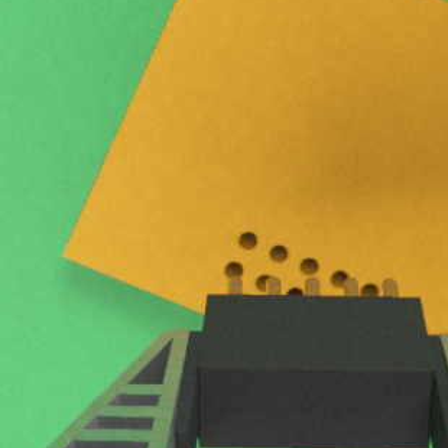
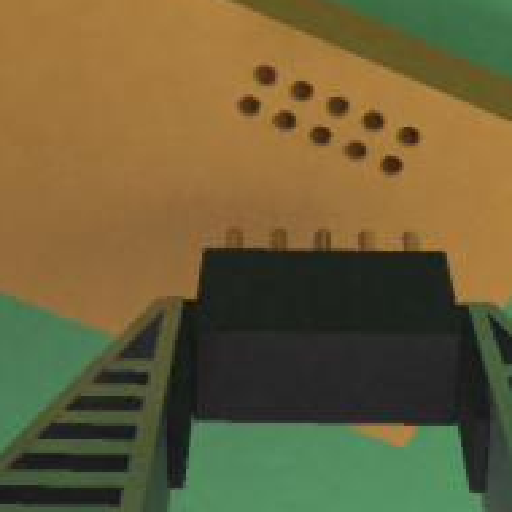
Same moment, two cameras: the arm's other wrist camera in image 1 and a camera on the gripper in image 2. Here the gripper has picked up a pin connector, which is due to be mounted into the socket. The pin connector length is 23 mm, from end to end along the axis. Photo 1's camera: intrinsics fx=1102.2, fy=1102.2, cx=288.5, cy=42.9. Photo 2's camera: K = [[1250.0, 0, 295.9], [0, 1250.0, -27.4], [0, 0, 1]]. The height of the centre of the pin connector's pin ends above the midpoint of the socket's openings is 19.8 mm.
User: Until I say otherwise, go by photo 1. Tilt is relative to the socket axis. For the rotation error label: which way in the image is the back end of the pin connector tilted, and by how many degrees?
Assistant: Left, 5°
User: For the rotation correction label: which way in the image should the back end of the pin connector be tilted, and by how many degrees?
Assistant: Right, 5°
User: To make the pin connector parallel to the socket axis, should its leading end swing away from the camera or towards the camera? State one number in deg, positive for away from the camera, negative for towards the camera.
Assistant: 8
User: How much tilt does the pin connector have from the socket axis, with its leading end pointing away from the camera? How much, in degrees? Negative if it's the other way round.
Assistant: -8
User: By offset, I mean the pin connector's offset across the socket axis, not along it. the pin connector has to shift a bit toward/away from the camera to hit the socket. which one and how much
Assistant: away, 5 mm
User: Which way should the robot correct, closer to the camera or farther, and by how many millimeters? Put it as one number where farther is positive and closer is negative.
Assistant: +5 mm
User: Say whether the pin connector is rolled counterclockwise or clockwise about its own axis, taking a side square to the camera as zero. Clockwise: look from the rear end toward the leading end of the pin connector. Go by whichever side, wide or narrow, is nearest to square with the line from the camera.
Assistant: clockwise
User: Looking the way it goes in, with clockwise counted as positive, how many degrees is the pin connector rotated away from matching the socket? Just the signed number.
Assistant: -24
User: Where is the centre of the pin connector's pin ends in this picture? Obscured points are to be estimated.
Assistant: (311,300)
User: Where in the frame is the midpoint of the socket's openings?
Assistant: (302,282)
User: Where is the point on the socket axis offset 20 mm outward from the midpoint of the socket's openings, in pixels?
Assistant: (313,339)
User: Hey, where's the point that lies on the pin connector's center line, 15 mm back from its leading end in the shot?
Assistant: (313,367)
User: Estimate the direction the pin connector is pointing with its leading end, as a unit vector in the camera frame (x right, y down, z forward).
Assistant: [0.00, -0.31, 0.95]
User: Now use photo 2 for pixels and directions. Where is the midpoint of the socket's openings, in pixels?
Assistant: (329,121)
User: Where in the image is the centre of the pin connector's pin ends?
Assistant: (322,255)
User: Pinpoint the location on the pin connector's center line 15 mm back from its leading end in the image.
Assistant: (324,331)
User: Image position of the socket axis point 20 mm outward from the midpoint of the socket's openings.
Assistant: (321,219)
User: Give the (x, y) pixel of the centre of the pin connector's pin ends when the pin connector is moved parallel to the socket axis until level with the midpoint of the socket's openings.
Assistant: (329,156)
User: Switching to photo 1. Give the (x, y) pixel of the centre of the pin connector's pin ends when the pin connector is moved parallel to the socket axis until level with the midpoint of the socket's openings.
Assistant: (301,248)
